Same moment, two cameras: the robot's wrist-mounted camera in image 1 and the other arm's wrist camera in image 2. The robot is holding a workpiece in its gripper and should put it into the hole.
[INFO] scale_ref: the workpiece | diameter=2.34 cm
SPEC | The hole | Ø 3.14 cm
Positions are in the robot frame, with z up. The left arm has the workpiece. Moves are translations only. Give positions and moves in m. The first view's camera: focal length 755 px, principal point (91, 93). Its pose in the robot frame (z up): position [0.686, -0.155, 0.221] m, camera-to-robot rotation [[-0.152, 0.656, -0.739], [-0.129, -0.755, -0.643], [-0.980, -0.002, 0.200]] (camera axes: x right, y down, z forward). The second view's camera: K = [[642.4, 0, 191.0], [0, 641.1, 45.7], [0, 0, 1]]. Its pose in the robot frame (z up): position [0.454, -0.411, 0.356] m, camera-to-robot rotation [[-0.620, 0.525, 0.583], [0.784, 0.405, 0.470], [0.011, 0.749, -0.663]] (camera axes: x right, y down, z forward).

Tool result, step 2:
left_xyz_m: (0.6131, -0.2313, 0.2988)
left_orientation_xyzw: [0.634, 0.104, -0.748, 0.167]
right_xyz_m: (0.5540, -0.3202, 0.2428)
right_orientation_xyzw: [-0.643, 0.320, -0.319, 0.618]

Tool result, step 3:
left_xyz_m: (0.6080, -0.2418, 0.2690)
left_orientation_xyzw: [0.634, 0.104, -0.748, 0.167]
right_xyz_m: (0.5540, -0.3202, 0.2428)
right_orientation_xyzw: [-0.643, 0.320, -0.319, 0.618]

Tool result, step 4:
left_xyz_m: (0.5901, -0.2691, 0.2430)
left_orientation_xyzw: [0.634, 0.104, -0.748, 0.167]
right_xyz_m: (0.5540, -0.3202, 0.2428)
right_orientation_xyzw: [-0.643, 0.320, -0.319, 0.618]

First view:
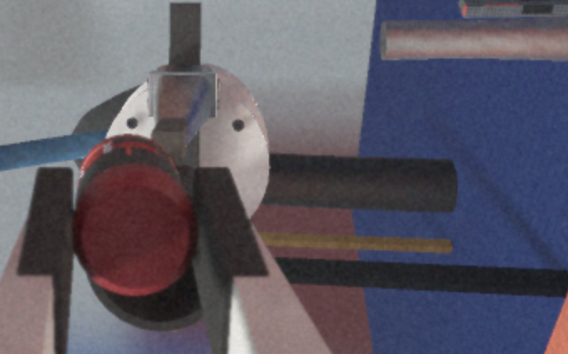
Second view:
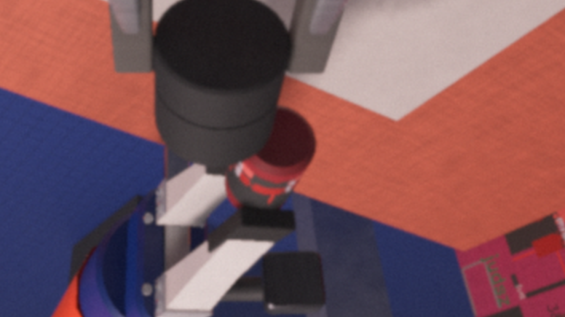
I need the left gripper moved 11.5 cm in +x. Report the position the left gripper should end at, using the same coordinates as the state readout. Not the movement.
(0.7051, -0.2691, 0.2430)
